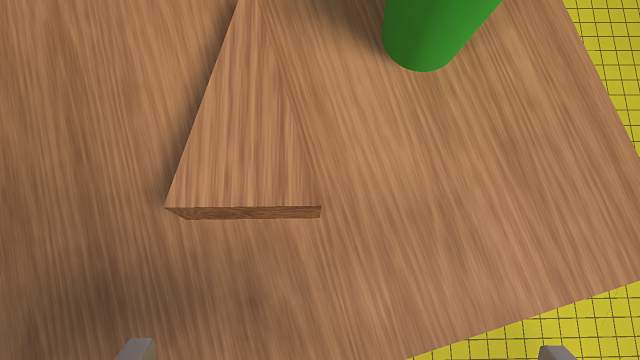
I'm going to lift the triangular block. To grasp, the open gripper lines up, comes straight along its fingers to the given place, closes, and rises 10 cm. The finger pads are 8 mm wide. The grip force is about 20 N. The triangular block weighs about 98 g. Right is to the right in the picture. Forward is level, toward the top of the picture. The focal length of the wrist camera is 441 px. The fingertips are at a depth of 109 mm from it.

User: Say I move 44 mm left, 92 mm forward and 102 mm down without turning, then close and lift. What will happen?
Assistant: It's held firmly, and lifts cleanly.

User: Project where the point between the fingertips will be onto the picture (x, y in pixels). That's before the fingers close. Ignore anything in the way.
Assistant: (243, 135)

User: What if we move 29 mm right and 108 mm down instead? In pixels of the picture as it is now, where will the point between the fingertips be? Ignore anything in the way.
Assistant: (389, 320)

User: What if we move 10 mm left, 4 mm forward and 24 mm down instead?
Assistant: (308, 326)

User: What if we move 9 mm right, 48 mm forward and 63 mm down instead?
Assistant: (356, 206)

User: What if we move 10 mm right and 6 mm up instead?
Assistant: (393, 356)
